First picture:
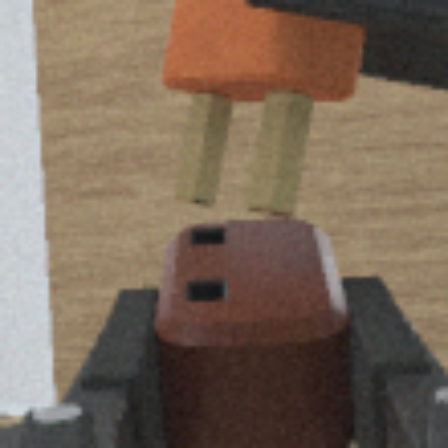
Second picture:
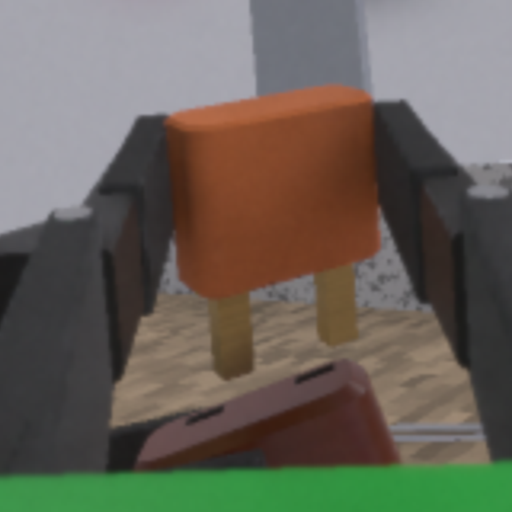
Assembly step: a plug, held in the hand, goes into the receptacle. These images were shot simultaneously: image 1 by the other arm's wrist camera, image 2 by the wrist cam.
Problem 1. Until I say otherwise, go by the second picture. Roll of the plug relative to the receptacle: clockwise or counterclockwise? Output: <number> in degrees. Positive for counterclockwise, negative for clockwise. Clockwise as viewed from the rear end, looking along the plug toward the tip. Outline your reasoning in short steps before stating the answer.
Across its tip, its midline runs from [218, 378] to [352, 336]
Matched to the receptacle, that would run from [210, 359] to [366, 353]
So it's rolled about 29° counterclockwise
=> 29
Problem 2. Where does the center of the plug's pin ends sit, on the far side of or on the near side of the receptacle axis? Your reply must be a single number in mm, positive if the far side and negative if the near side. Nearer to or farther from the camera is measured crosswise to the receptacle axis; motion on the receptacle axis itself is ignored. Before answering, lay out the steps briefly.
The second picture: tip at [287, 356], receptacle at [259, 394]
The first picture: tip at [229, 208], receptacle at [207, 261]
Let g be the gap along the axis, d the offset away from the second picture's camera, and s the offset to the right in the second picture
s ≈ 7.3 mm
In the second picture it looks 4.0 mm out along the axis: 0.97 g + 0.23 d = 4.0
In the first picture it looks 3.7 mm across the axis (right is positive): -1.0 d - 0.1 s = 3.7
Solving: g = 5.2 mm, d = -4.4 mm
=> -4.4
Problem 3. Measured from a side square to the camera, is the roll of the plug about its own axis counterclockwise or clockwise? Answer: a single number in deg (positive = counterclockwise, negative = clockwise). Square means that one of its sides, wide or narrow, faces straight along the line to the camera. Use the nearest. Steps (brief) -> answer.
Across its tip, its midline runs from [218, 378] to [352, 336]
Square to the camera, that would run from [210, 359] to [366, 353]
So it's rolled about 29° counterclockwise
=> 29
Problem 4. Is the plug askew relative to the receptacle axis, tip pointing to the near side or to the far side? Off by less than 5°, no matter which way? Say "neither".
Far side
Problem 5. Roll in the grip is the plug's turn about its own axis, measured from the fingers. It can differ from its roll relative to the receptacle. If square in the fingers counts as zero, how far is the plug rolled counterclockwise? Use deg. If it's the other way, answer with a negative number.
29
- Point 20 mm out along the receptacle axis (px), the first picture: [197, 123]
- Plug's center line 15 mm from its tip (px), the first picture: [247, 108]
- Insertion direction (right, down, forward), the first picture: [0.07, 0.97, 0.22]
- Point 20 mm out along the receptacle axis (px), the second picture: [219, 290]
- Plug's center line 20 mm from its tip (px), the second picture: [280, 251]
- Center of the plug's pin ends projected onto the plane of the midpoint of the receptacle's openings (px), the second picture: [298, 384]
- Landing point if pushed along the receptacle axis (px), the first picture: [231, 241]
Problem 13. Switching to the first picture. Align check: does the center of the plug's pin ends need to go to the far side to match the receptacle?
No
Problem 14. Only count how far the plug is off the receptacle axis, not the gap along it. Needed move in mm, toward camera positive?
7.7 mm
